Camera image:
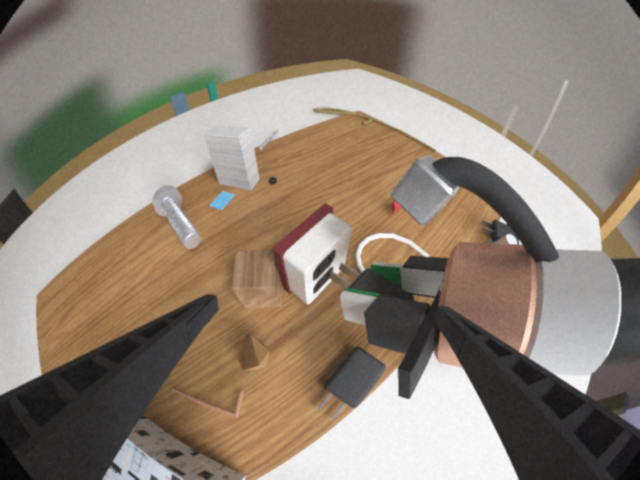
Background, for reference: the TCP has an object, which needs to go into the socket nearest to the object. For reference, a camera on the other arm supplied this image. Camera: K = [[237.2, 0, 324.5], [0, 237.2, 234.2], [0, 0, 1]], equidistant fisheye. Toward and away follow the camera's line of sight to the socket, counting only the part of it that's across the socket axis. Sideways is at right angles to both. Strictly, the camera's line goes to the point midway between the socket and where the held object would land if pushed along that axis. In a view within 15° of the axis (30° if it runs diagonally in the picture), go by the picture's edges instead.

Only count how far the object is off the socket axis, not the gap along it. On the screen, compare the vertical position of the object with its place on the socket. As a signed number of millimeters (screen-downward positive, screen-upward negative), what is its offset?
-2.0 mm

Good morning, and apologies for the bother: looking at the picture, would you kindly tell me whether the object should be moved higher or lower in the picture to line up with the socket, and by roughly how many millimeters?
Lower, by 2.0 mm
